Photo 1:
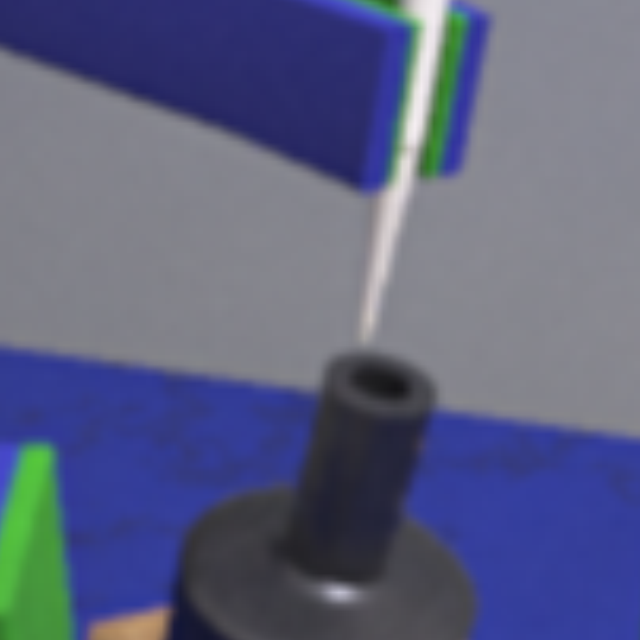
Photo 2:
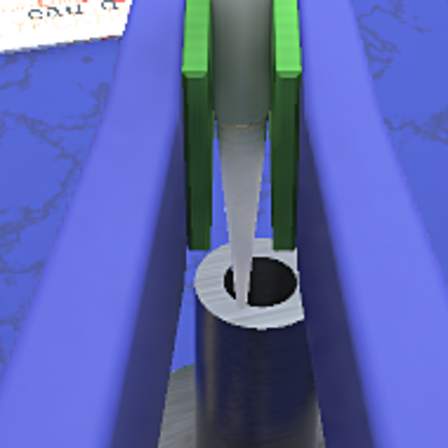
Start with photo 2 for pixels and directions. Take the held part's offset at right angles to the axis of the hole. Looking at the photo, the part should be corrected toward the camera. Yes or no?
No
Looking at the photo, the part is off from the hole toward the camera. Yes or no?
Yes
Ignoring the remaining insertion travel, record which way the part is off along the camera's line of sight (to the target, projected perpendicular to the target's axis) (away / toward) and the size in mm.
Toward, 6.7 mm
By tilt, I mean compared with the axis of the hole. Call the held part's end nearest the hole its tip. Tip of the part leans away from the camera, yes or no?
Yes
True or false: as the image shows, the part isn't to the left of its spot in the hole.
False
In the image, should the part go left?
No
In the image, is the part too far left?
Yes
